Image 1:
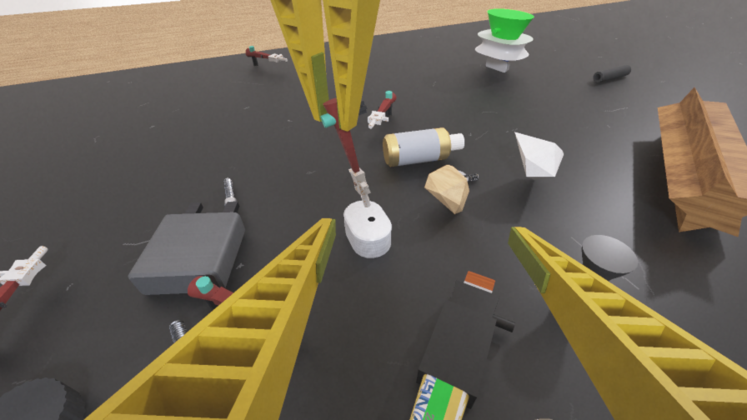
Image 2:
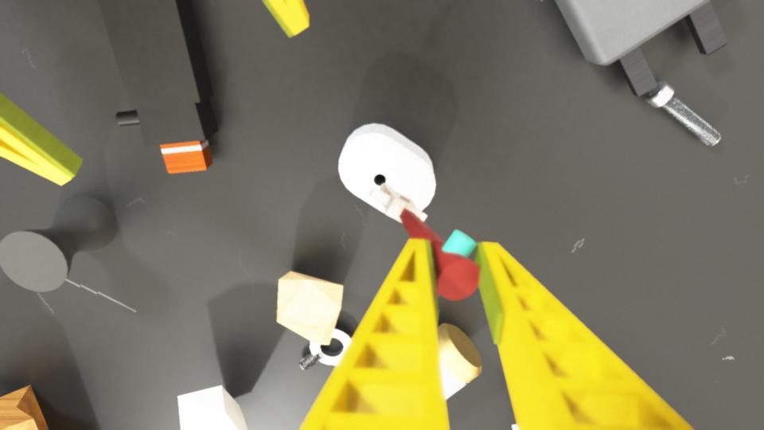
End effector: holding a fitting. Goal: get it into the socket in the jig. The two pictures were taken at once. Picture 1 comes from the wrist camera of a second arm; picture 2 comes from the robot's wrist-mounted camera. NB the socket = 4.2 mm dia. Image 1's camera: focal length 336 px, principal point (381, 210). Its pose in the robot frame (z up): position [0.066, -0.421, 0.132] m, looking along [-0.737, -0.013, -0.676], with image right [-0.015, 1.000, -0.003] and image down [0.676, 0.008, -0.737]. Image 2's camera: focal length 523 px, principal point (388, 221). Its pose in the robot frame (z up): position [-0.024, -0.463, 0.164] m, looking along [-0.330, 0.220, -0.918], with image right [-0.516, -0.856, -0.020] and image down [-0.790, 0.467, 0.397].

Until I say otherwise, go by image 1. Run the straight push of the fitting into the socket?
Not yet. Swing the fitting's rear end 14° to the right and 11° nearer to the camera, pivoting on its tip. Shift the fitting 2 mm to the right and 1 mm nearer to the camera. Then push it straight in.
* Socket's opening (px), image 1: (371, 219)
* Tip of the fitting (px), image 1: (367, 205)
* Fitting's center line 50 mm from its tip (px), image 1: (338, 116)
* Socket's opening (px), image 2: (379, 179)
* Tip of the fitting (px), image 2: (385, 188)
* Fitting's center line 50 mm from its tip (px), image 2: (447, 264)
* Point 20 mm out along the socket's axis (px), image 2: (377, 202)
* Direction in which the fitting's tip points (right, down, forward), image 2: [-0.29, -0.40, 0.87]
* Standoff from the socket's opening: 9 mm
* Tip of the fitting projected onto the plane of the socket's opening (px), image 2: (385, 178)
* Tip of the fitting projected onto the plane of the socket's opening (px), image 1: (368, 218)

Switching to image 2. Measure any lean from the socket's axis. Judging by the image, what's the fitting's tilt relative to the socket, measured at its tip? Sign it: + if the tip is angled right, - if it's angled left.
-18°
